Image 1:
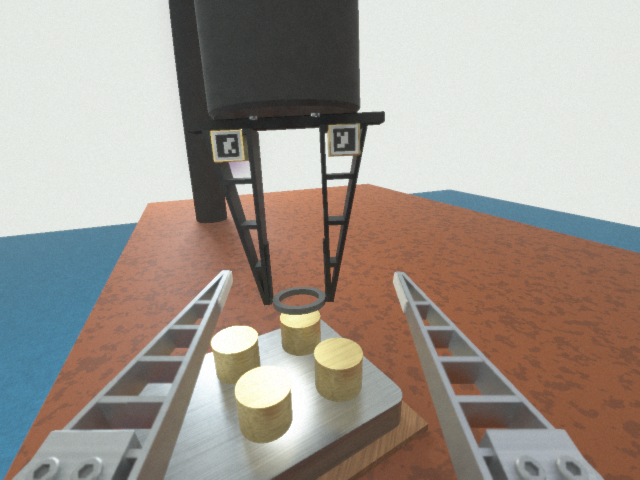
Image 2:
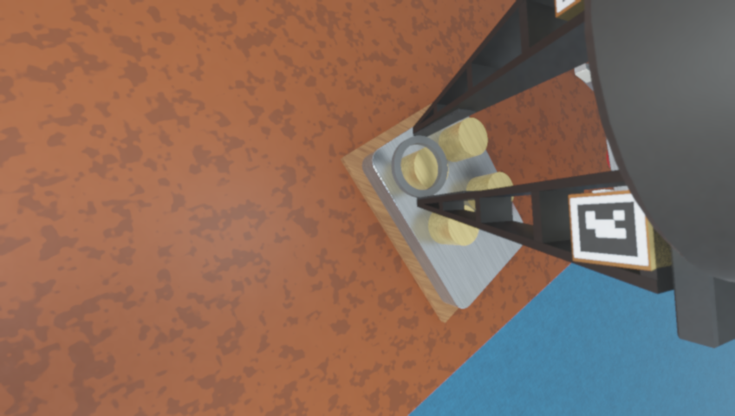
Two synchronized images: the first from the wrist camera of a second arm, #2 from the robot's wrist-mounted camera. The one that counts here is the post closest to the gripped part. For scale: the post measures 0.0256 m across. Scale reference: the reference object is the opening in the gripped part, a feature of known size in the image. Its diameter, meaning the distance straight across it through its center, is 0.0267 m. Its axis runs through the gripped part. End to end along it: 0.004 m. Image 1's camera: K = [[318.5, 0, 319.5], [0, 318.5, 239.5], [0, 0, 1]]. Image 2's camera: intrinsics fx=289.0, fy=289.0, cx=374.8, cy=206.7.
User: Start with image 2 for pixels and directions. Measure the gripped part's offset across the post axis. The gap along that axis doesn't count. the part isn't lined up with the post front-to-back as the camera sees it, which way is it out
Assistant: forward, toward the camera
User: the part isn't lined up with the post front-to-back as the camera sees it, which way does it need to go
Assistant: back, away from the camera
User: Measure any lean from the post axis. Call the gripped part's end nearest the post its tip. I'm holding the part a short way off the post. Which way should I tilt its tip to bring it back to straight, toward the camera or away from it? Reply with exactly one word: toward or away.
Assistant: toward
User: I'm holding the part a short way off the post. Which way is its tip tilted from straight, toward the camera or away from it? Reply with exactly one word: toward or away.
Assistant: away
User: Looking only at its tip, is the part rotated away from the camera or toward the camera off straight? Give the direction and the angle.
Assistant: Away from the camera, 5°
